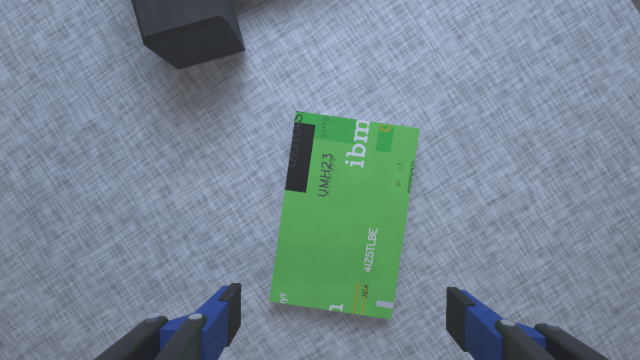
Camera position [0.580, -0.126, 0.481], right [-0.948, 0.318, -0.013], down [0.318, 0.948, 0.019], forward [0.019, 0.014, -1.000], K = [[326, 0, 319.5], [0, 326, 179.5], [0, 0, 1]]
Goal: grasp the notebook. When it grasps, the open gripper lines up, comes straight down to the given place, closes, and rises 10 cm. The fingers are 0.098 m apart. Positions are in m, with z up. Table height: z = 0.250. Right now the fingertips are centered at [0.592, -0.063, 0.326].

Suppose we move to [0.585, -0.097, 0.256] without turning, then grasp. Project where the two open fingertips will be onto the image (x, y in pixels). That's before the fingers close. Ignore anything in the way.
[260, 214] and [401, 217]

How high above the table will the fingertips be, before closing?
0.006 m

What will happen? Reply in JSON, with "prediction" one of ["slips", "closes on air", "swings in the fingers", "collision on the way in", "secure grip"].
{"prediction": "collision on the way in"}
